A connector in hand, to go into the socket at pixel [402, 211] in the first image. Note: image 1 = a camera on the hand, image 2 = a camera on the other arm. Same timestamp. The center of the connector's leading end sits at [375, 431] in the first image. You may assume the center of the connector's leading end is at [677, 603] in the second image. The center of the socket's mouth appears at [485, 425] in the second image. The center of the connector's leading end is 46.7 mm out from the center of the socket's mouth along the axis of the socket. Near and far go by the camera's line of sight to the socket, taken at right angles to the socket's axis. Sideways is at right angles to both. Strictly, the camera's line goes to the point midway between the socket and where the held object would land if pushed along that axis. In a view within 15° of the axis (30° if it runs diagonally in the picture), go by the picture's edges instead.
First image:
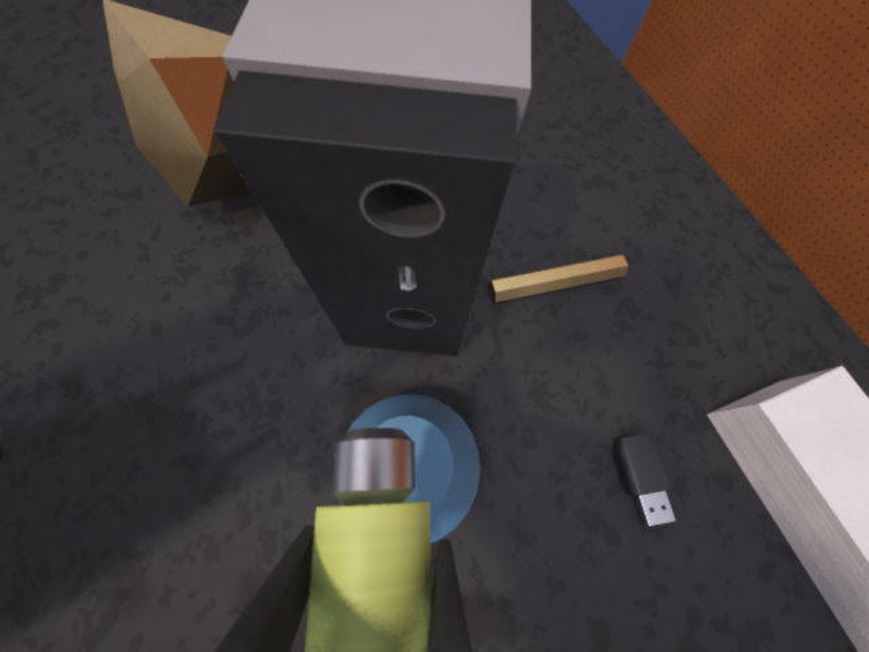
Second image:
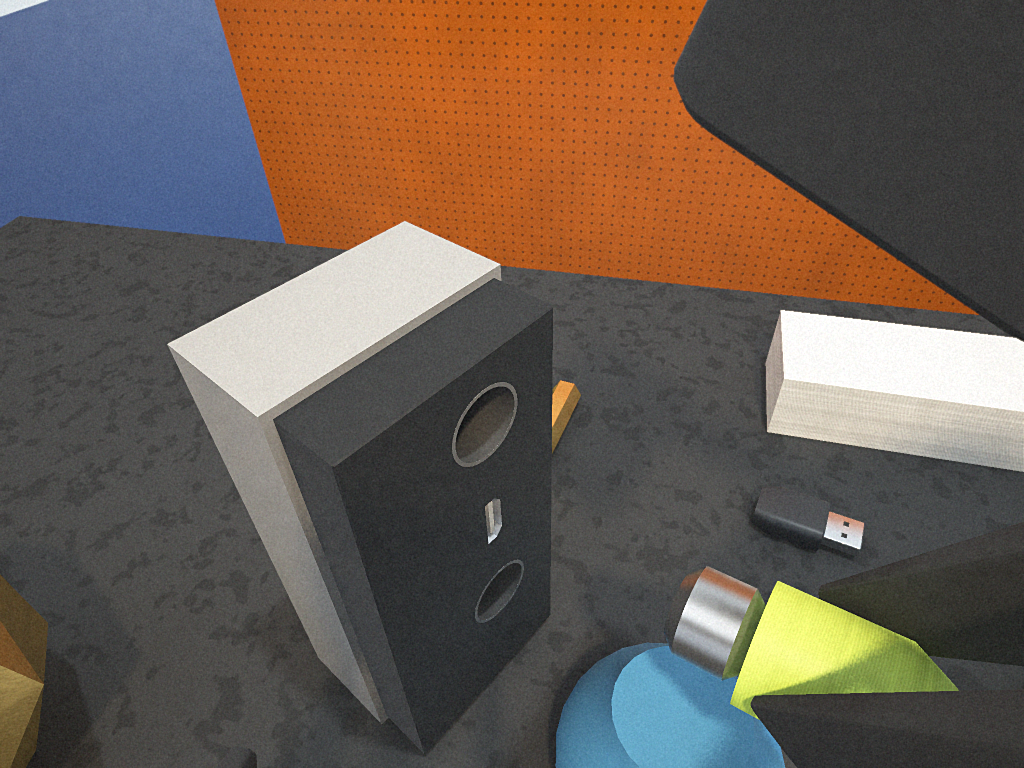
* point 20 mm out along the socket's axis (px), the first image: [389, 290]
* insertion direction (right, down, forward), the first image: [0.09, -0.92, 0.37]
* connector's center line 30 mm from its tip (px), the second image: [854, 690]
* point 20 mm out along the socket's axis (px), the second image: [564, 474]
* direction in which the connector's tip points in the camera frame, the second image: [-0.83, -0.31, 0.46]
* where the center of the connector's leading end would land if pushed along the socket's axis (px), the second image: [488, 475]
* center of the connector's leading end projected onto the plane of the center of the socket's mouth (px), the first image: [403, 249]
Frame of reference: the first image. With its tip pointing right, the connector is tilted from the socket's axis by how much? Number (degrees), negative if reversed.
-7
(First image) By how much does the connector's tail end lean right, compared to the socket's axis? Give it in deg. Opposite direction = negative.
+7
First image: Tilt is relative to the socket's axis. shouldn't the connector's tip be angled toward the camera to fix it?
yes
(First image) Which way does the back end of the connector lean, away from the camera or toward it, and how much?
Toward the camera, 4 degrees.
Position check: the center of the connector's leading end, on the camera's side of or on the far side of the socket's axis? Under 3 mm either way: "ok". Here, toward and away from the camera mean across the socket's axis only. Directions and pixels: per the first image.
far side
